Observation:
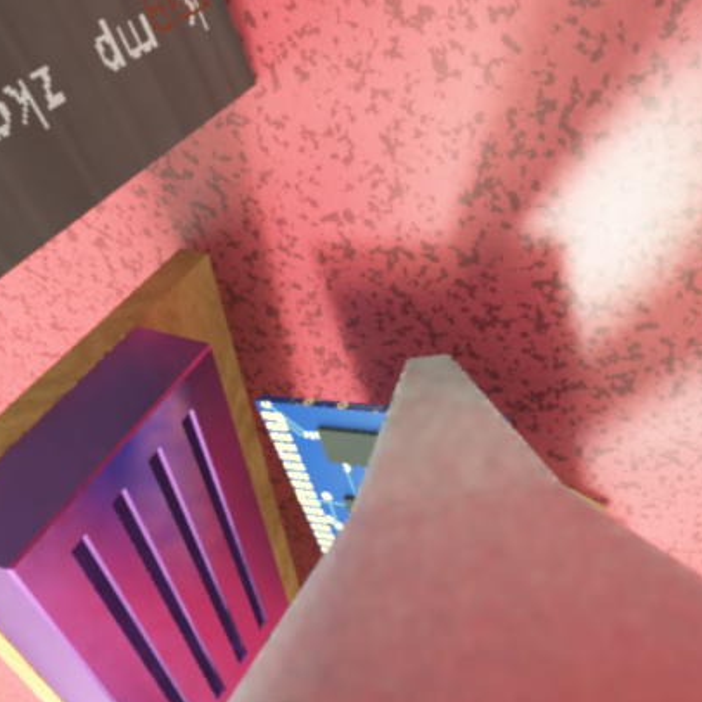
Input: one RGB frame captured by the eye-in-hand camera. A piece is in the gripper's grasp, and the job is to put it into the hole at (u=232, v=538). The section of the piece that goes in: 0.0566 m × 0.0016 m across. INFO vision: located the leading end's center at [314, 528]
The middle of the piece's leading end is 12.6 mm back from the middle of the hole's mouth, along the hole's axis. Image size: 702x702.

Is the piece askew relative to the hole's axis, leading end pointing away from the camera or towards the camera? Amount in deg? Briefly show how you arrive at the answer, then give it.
If it were straight, the piece would be seen about 68° from end-on
It's seen about 58° from end-on
Its tail end leans 68 - 58 = 10° towards the camera, so its leading end points away from the camera
Answer: away, 10°

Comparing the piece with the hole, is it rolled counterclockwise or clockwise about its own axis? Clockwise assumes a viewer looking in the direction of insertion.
clockwise

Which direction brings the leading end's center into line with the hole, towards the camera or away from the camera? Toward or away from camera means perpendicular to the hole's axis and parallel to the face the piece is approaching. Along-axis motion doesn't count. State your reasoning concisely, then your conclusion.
Leading end at [314, 528], hole at [232, 538]
Gap along the axis ≈ 12.6 mm
Pushed straight in, it lands at [251, 509]
Its miss has a component of 8.9 px away from the camera
Scale that way ≈ 2.68 px/mm
Offset = 8.9 / 2.68 = 3.3 mm
Answer: towards

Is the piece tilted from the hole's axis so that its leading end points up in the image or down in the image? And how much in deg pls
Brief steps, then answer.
Leading end at [314, 528]
10 mm back along its center line: [365, 537]
If it were straight, that would be at [368, 544]
The difference has a component of 5.8 px up in the image
At about 5.98 px/mm, that's 5.8 / 5.98 = 1.0 mm
Its tail end leans asin(1.0 / 10) = 6° that way, so its leading end points down in the image
Answer: down, 6°

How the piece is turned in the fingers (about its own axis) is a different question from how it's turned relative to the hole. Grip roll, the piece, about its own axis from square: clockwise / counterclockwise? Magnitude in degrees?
counterclockwise, 13°

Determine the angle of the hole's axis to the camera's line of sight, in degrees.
62°

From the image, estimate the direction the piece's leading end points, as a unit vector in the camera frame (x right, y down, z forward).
[-0.90, -0.12, 0.41]

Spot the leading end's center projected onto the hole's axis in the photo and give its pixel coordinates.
[297, 559]

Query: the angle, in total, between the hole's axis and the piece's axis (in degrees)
12°
